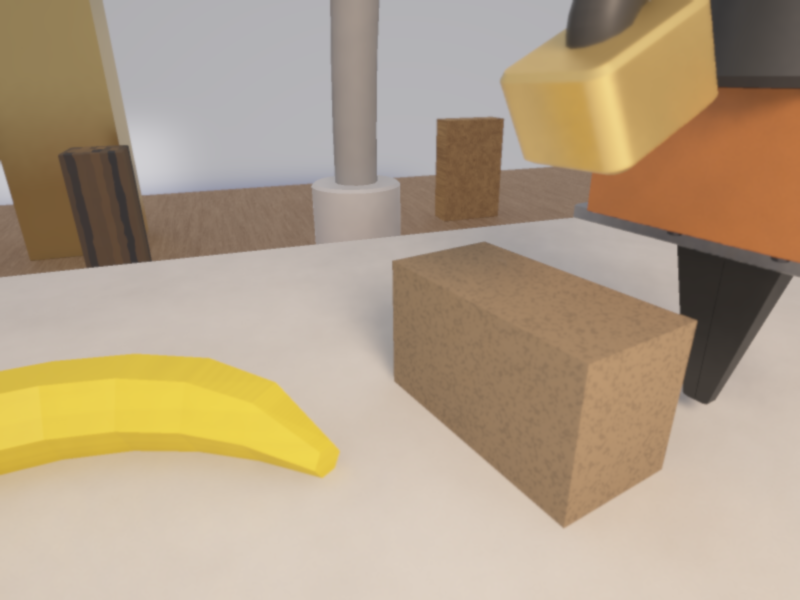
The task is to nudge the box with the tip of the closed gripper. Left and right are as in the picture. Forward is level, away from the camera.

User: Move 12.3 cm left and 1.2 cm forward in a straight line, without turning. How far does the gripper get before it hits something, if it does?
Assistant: About 4.3 cm
